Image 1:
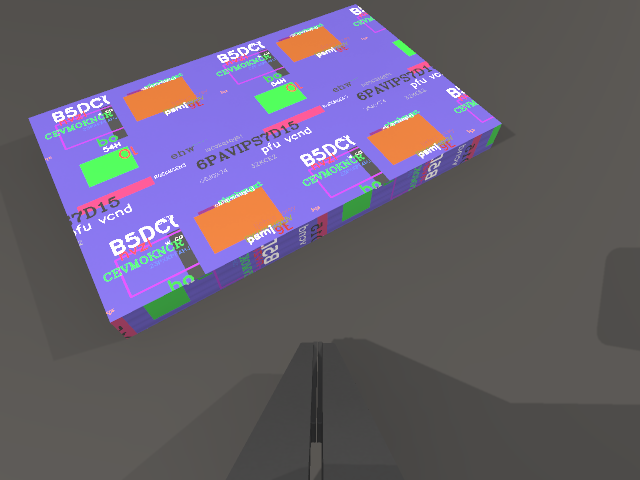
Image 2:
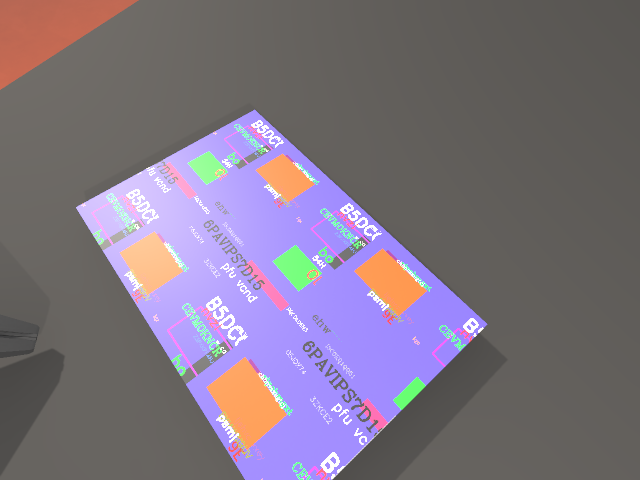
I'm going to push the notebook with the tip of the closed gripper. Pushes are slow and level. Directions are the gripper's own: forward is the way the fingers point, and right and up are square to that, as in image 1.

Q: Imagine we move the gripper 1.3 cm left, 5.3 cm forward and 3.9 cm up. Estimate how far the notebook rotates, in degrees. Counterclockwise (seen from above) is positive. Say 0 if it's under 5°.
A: 0
